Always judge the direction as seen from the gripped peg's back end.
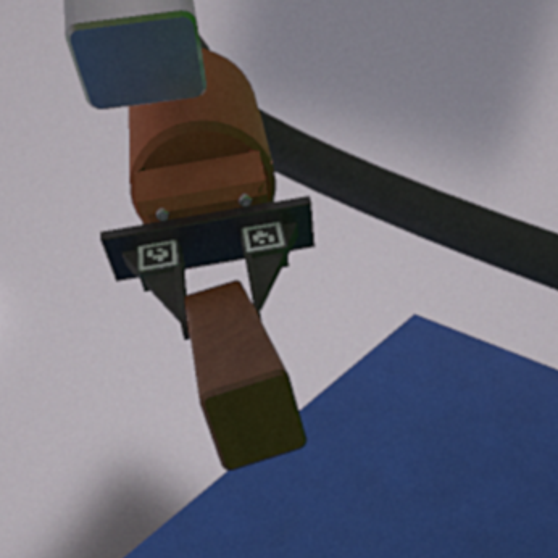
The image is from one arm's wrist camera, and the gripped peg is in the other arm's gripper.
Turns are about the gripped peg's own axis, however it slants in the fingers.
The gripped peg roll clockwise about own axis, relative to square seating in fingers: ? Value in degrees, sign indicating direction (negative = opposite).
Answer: 6
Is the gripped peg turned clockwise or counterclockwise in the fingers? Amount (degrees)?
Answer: clockwise, 6°
